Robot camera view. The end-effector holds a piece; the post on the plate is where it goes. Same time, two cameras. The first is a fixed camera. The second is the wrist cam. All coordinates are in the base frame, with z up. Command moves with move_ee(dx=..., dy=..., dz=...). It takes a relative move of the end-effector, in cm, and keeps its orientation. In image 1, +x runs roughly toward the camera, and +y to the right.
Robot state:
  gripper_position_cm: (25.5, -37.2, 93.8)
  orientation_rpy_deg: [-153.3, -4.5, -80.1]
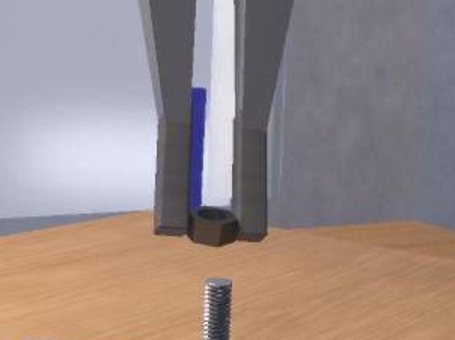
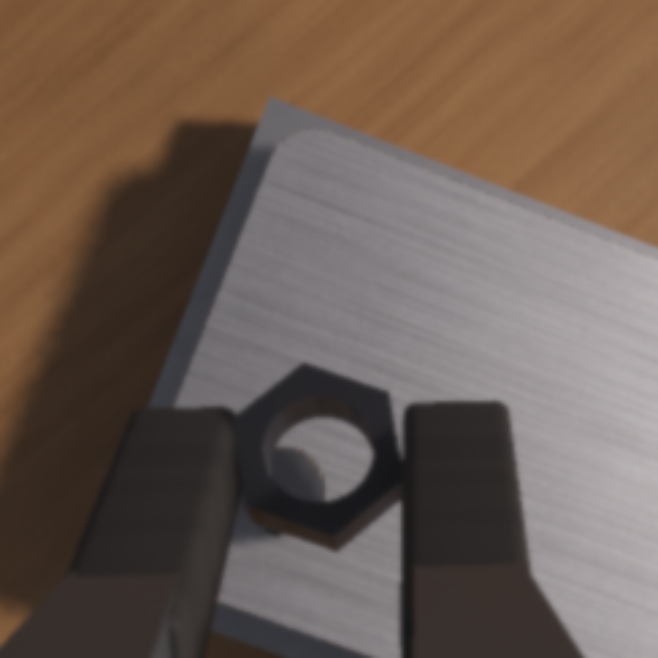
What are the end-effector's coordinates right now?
(25.5, -37.2, 93.8)
